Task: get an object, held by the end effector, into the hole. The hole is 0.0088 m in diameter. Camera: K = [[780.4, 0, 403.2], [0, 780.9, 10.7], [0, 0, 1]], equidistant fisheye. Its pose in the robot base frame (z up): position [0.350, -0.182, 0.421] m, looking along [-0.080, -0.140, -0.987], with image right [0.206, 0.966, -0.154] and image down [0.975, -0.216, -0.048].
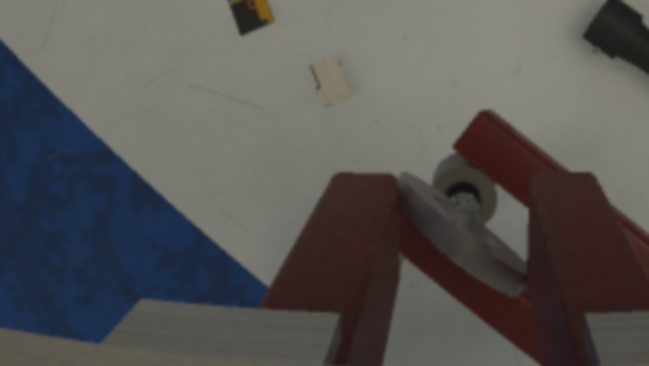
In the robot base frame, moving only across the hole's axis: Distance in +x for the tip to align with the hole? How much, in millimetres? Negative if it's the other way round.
0
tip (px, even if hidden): (462, 209)
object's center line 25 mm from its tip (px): (461, 224)
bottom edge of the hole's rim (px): (462, 217)
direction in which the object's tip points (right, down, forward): [0.09, 0.13, 0.99]
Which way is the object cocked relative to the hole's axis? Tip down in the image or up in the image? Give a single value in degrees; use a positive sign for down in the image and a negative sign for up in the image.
7
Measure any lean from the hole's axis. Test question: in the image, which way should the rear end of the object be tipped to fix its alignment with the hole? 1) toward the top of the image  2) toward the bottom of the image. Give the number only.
2
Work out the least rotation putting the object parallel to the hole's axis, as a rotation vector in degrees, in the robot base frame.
[1, 6, 0]
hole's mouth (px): (463, 200)
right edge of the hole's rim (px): (480, 200)
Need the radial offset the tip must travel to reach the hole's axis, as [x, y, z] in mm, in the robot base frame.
[0.0, 0.0, 0.0]
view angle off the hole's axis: 13°
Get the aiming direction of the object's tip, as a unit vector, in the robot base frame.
[0.07, -0.08, -0.99]
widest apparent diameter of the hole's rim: 36 px
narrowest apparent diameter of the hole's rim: 34 px
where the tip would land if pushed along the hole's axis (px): (463, 199)
